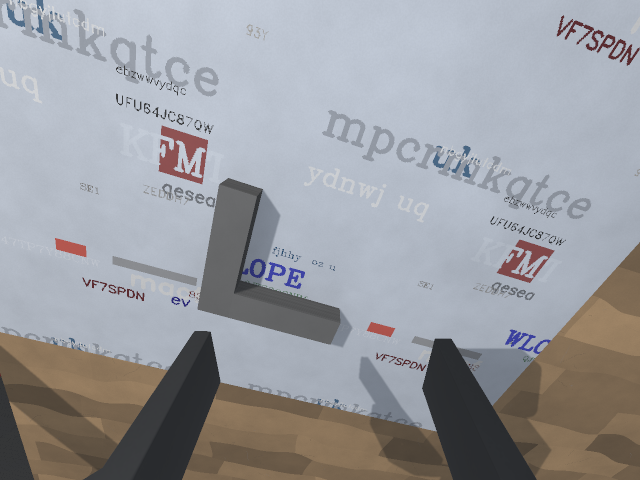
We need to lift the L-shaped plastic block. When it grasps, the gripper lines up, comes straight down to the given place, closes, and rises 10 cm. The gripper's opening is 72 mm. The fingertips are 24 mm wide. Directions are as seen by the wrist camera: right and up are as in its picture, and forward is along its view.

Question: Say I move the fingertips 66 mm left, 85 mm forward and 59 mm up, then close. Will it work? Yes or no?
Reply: Yes

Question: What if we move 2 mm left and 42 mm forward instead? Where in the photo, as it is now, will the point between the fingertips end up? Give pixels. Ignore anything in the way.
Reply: [317, 324]

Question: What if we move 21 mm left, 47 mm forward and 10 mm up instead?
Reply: [279, 301]

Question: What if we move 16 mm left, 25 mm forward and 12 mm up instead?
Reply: [283, 307]

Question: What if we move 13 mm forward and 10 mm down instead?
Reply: [321, 373]

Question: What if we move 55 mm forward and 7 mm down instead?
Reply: [320, 329]

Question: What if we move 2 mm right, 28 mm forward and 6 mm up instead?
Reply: [325, 319]

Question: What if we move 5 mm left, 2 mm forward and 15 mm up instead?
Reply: [307, 315]
